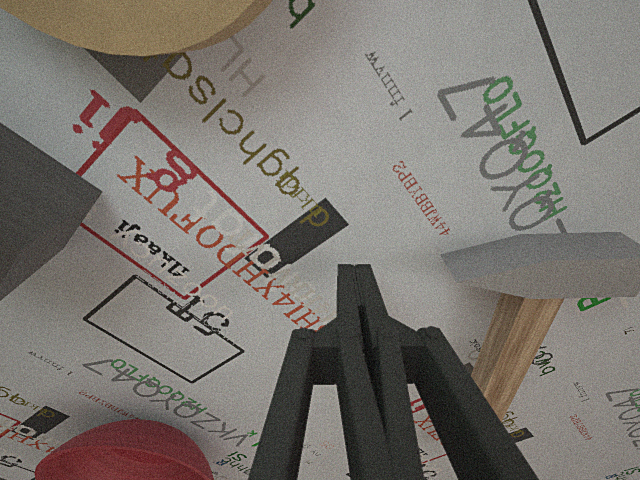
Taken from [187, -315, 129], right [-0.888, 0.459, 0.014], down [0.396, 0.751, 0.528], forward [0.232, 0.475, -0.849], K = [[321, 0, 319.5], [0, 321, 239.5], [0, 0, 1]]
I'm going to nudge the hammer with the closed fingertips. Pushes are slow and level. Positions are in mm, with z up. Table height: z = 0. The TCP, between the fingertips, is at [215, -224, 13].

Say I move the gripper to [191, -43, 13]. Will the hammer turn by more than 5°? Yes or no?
Yes
